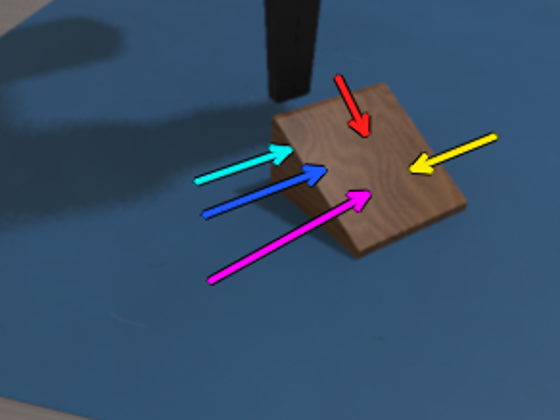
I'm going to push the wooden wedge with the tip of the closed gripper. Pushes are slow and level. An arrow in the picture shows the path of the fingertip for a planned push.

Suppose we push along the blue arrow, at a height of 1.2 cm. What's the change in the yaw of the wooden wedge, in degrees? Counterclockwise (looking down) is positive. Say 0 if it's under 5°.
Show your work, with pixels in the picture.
The push goes from (205, 214) to (322, 170).
In the picture, it goes mostly right.
The center of mass is at (358, 165). Projected to the push's height, it's at (359, 156).
The push's line passes through the center of mass.
Pushing right, through the center of mass, slides it with almost no turn.
Answer: 0
